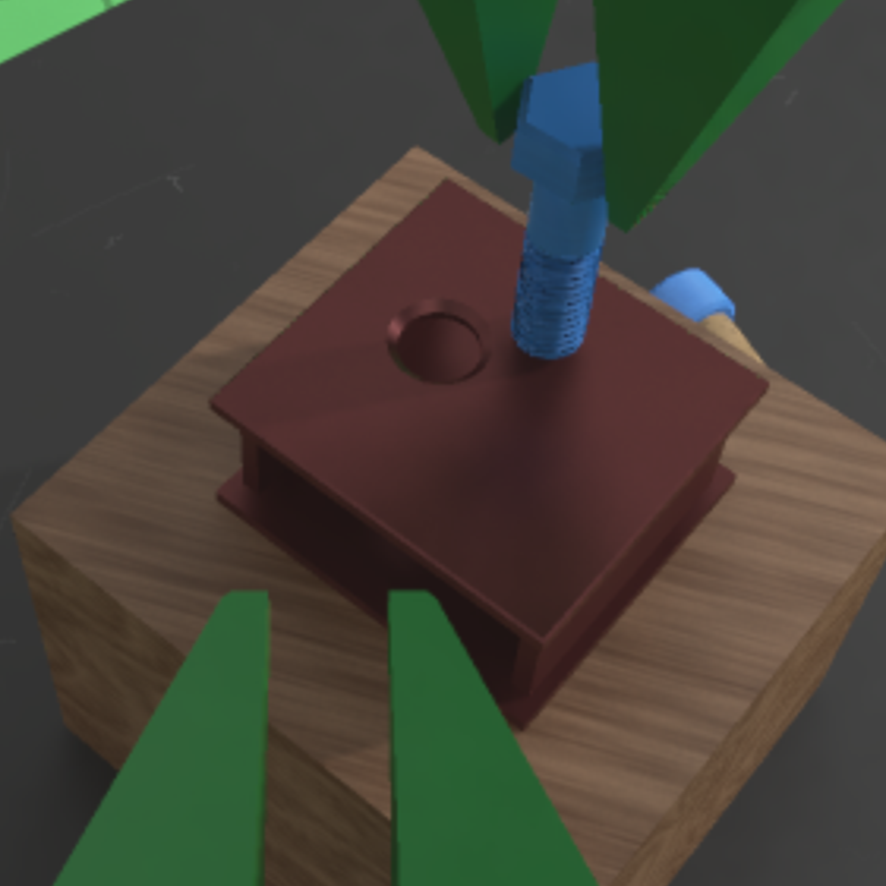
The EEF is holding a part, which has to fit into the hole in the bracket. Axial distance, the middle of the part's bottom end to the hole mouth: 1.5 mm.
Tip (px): (547, 332)
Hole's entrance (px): (440, 341)
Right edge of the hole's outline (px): (482, 346)
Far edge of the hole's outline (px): (445, 307)
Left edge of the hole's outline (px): (397, 335)
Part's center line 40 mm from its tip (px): (587, 111)
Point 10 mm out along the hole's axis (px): (444, 295)
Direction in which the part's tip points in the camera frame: [-0.03, 0.62, 0.78]
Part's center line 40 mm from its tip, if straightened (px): (584, 128)
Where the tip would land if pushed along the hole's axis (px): (546, 338)
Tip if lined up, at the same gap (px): (440, 334)
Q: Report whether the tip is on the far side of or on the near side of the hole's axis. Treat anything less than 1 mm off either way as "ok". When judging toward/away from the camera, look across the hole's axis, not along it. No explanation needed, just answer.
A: Far side
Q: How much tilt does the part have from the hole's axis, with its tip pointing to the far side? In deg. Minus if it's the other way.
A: -4
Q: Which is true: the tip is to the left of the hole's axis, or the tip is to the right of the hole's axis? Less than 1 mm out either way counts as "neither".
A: Right
